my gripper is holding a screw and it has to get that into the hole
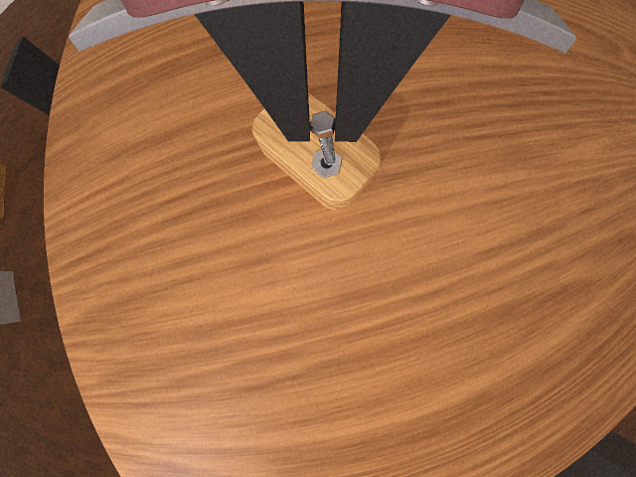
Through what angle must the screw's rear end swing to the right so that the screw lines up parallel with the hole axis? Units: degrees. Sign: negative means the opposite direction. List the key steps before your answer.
Tip at (330, 160)
30 mm back along its center line: (323, 129)
If it were straight, that would be at (332, 130)
The difference has a component of 8.7 px to the left
At about 2.97 px/mm, that's 8.7 / 2.97 = 2.9 mm
Its rear end leans asin(2.9 / 30) = 6° that way, so its tip points to the right
Answer: 6
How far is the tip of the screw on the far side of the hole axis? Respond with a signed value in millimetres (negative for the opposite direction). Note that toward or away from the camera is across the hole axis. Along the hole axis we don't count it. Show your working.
Tip at (330, 160), hole at (326, 161)
Gap along the axis ≈ 14.9 mm
Pushed straight in, it lands at (329, 170)
Its miss has a component of 8.5 px nearer to the camera
Scale that way ≈ 1.93 px/mm
Offset = 8.5 / 1.93 = 4.4 mm
Answer: -4.4
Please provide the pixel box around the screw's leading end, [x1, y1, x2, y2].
[324, 155, 335, 165]
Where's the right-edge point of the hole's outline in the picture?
(333, 162)
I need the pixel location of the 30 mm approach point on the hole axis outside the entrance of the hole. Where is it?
(327, 136)
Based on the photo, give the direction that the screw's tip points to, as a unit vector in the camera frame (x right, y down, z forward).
[0.11, 0.09, 0.99]
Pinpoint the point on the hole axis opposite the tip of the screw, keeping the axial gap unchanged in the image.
(327, 150)
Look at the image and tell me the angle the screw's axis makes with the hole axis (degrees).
6
